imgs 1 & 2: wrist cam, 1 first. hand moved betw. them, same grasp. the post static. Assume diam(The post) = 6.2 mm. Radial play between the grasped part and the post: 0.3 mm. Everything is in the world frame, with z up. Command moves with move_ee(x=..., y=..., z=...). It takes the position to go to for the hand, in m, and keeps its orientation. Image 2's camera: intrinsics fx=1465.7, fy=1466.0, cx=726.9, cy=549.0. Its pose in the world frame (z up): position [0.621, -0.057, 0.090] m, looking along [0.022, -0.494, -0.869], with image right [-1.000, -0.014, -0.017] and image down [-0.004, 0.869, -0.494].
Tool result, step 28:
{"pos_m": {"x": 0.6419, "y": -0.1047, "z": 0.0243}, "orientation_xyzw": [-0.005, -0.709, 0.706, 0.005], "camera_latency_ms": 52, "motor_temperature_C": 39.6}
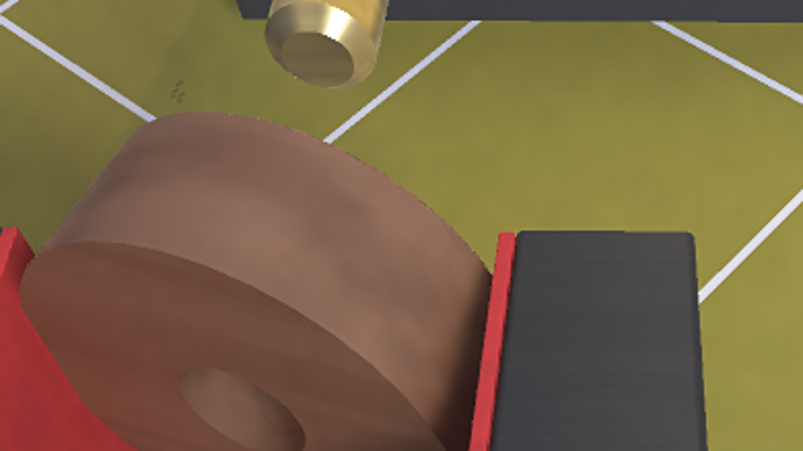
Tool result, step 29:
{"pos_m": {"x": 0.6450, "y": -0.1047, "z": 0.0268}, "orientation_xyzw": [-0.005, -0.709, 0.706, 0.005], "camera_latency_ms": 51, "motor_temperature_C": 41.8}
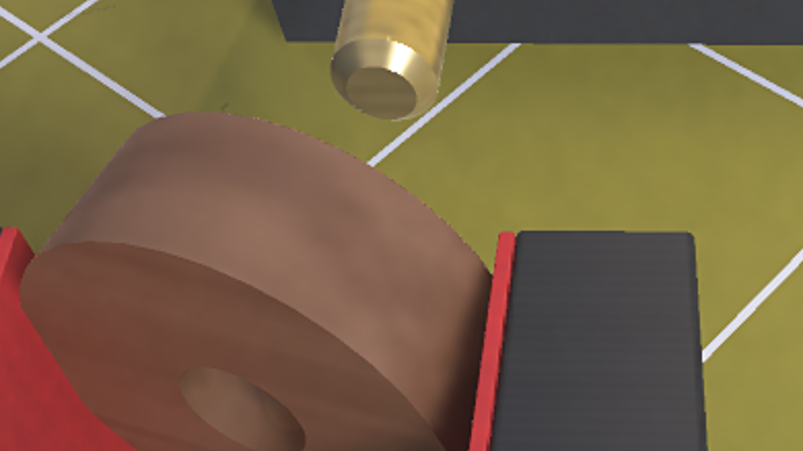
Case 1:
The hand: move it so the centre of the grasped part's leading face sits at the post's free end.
move_ee(x=0.6440, y=-0.1194, z=0.0262)
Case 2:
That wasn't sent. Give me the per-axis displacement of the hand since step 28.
{"x": 0.0031, "y": 0.0000, "z": 0.0025}
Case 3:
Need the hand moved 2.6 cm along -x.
move_ee(x=0.6190, y=-0.1047, z=0.0268)
